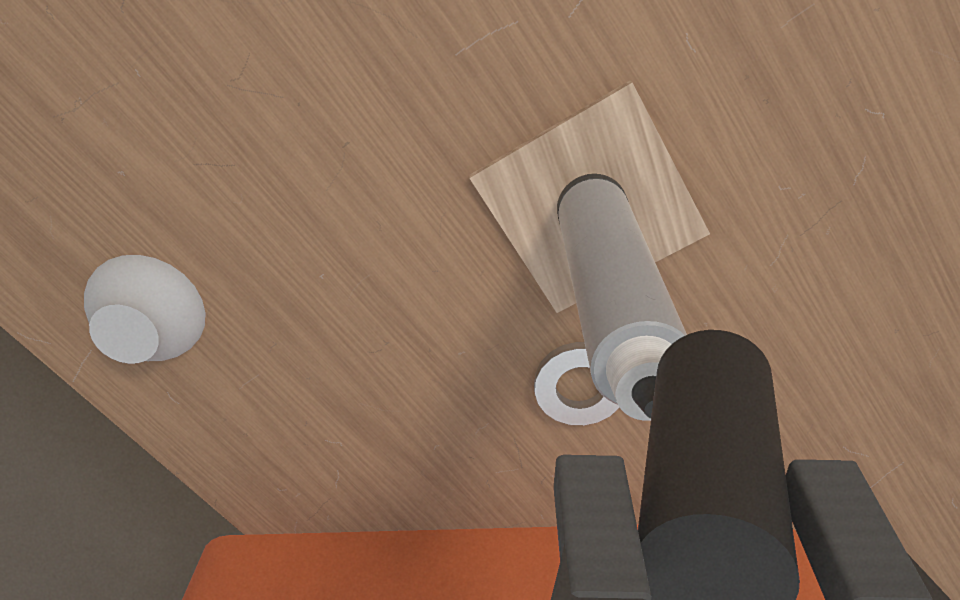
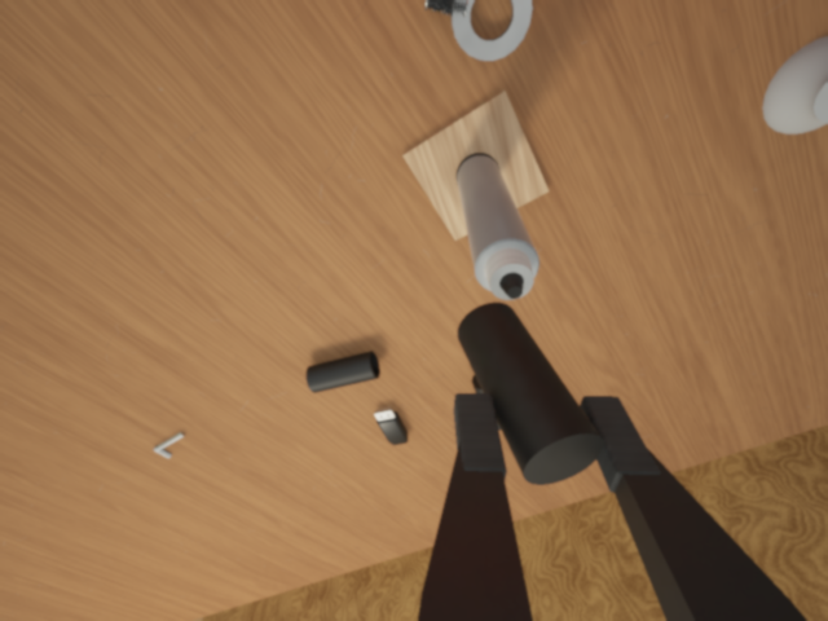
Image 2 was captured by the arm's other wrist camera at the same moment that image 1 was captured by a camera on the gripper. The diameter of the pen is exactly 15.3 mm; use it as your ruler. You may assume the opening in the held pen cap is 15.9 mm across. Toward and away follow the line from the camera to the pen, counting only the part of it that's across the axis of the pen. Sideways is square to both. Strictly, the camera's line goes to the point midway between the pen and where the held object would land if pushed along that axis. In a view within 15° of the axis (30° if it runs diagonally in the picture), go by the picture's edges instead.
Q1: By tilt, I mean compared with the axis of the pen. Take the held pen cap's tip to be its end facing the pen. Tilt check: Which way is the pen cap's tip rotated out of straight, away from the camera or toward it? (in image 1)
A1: The tip is rotated 7° away from the camera.
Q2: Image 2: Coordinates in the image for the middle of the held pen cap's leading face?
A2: (486, 326)
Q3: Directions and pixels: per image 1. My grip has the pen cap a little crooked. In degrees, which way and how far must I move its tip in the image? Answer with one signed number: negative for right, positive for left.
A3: 13°
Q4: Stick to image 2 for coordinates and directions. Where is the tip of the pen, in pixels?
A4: (514, 292)
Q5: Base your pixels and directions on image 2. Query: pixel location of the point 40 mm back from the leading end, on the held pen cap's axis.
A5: (548, 434)
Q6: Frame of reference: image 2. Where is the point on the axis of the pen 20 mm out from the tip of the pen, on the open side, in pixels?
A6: (528, 336)
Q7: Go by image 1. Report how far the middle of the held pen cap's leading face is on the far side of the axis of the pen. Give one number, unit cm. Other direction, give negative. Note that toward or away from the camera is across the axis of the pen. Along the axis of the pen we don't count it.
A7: -0.59
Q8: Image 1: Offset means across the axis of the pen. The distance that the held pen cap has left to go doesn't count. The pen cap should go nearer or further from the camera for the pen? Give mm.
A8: Further, 5.9 mm.
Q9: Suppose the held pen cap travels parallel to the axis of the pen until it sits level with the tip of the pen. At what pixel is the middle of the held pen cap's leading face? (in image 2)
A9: (485, 318)
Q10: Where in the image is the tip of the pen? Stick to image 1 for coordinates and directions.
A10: (656, 409)
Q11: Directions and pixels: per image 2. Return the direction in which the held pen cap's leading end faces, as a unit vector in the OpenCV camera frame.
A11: [-0.24, -0.61, 0.76]
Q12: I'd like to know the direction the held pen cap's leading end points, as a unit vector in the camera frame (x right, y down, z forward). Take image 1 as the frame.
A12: [0.26, -0.43, 0.86]
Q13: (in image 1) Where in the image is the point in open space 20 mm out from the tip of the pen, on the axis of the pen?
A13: (680, 482)
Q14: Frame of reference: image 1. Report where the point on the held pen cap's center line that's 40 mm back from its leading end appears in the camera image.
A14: (714, 535)
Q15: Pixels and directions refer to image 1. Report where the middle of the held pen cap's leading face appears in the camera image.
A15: (713, 377)
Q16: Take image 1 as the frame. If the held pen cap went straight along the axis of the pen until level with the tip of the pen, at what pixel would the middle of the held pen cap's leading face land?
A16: (707, 365)
